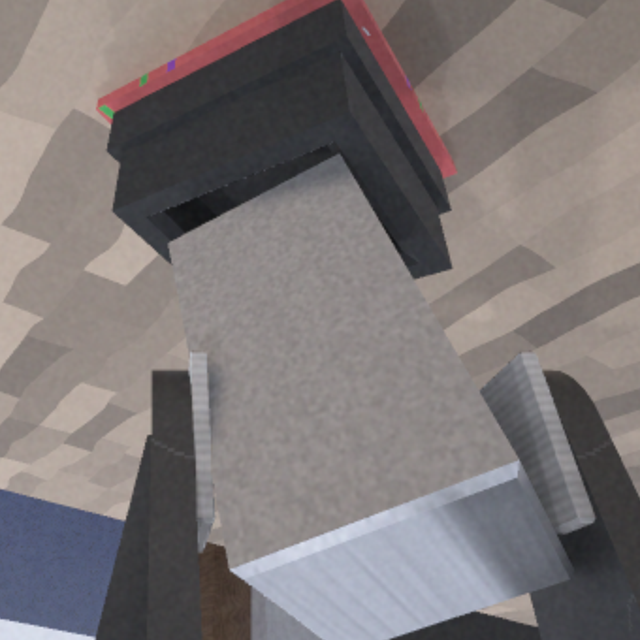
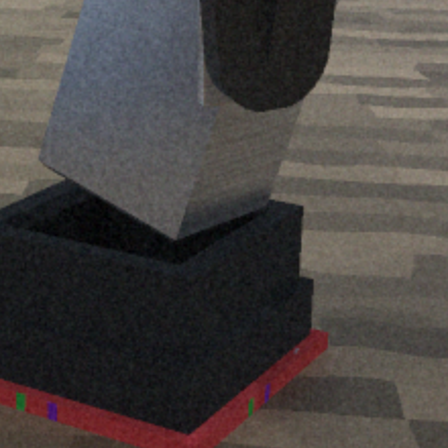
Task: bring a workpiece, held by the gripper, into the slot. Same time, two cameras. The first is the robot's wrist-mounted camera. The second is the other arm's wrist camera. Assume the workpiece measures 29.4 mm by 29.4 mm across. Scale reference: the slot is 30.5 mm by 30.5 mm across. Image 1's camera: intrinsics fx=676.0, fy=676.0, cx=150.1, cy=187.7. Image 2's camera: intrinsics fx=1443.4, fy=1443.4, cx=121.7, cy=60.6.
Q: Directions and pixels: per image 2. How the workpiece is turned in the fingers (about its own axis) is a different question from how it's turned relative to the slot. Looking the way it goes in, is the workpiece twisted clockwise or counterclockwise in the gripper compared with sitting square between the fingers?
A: It's twisted counterclockwise in the gripper.
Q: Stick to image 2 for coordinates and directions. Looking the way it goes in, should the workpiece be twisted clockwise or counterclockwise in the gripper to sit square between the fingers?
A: It should be twisted clockwise in the gripper.
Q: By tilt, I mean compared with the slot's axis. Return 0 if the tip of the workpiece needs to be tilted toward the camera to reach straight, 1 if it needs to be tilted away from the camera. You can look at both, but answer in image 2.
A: 0
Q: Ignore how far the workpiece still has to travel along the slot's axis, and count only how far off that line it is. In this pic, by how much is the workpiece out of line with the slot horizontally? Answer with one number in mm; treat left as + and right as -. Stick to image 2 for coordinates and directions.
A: -2.3 mm
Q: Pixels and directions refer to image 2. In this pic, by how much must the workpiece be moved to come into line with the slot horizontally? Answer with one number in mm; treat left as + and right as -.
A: +2.3 mm
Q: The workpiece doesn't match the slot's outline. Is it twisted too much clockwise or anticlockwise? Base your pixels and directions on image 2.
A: clockwise
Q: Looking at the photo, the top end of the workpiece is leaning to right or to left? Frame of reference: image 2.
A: right
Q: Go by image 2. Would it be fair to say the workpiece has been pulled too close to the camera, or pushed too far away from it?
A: pushed
